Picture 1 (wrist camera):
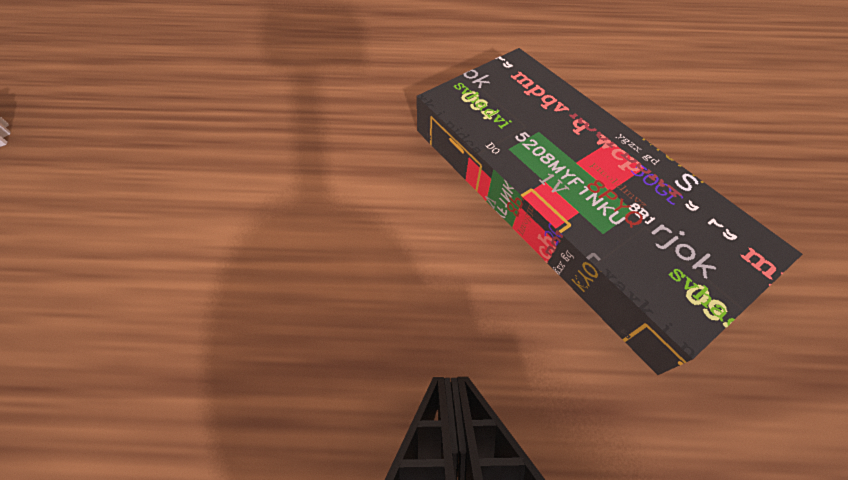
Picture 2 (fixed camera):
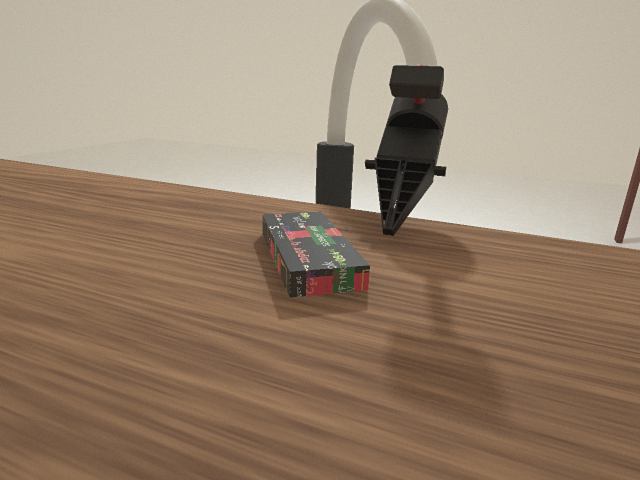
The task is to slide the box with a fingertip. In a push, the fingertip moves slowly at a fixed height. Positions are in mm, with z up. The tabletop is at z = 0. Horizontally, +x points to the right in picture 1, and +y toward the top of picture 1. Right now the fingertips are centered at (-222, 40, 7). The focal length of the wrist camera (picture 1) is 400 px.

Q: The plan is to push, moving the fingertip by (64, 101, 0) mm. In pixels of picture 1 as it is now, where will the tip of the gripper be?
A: (578, 168)

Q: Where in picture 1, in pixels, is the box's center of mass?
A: (575, 181)

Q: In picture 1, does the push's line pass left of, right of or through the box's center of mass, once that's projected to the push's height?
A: Through it

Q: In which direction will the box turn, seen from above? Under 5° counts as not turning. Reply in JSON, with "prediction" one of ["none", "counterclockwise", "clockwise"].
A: {"prediction": "none"}

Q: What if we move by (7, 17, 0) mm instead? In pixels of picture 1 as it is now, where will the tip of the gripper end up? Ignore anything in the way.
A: (468, 343)
